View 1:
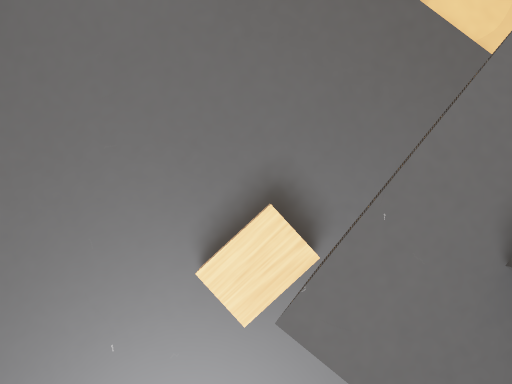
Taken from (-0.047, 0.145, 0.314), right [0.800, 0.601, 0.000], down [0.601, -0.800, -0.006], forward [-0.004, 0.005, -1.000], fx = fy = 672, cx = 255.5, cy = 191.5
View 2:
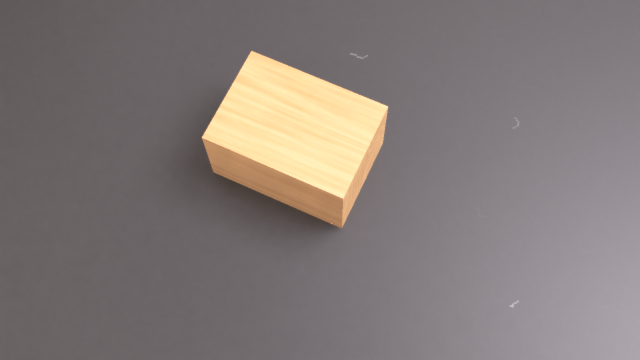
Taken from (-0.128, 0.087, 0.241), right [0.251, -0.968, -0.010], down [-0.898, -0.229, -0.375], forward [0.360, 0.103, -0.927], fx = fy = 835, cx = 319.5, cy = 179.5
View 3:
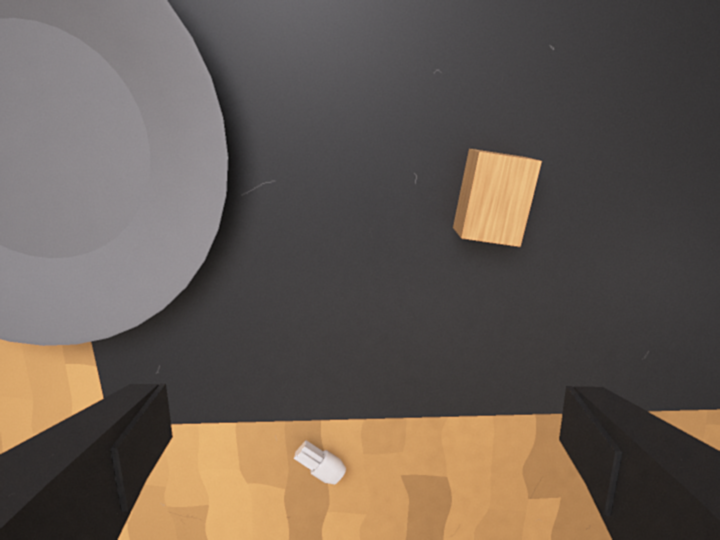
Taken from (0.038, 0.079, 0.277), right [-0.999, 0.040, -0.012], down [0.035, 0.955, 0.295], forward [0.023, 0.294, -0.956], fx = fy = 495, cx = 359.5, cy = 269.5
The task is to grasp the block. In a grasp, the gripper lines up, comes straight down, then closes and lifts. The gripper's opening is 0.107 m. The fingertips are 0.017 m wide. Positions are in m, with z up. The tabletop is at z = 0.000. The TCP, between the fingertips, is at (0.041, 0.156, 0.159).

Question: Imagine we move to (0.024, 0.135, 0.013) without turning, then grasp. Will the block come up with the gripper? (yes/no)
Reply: no
